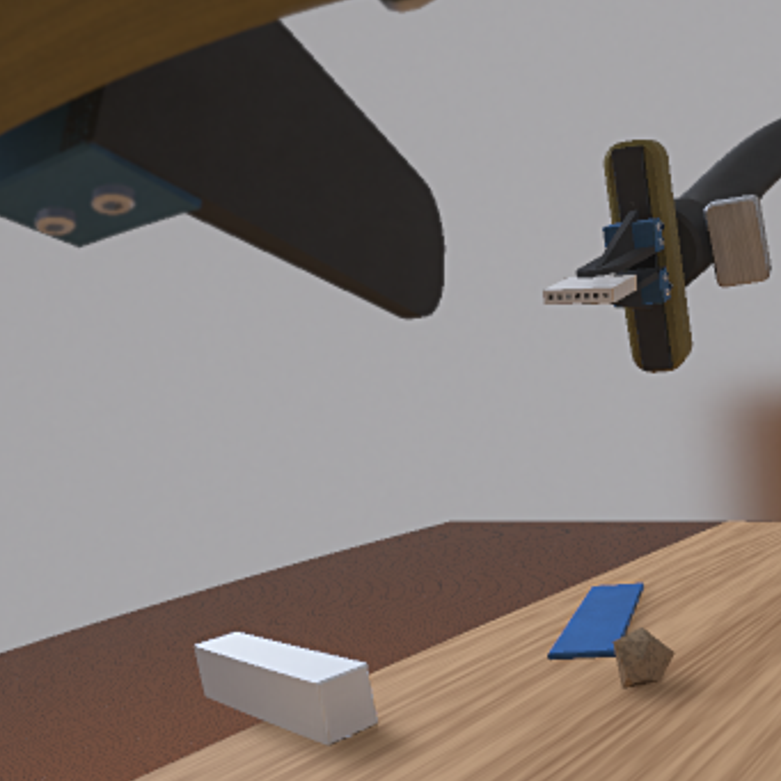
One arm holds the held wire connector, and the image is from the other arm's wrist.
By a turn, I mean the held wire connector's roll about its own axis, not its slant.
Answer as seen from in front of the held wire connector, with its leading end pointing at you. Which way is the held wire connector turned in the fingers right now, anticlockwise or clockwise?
clockwise
